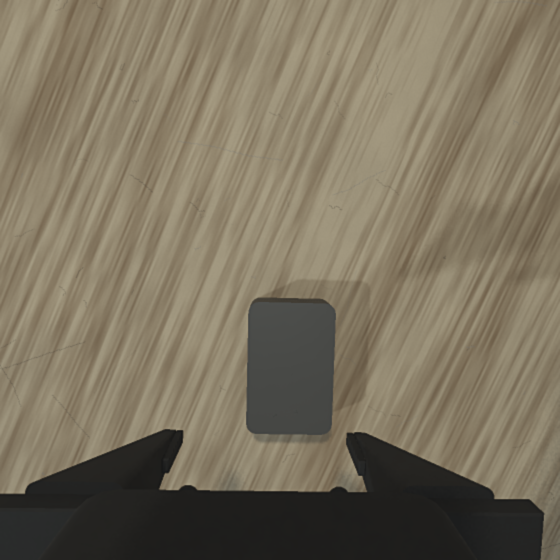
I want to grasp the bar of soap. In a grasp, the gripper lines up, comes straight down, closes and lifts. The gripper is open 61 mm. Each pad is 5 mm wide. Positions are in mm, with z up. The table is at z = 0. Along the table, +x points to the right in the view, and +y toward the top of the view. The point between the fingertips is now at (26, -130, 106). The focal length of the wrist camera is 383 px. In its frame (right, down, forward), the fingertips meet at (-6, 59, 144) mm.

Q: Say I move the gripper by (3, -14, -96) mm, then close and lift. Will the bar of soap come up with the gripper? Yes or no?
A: No

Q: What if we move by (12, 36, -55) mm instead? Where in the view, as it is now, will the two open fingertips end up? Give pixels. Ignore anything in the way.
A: (230, 316) and (349, 318)

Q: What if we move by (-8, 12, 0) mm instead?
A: (161, 404) and (325, 407)

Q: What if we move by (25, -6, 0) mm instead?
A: (250, 451) and (410, 453)

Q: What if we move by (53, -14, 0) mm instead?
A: (325, 469) and (483, 471)

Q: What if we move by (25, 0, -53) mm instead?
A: (255, 385) and (373, 387)

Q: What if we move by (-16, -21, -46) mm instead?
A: (173, 433) and (295, 435)

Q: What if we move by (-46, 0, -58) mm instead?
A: (120, 383) and (237, 386)
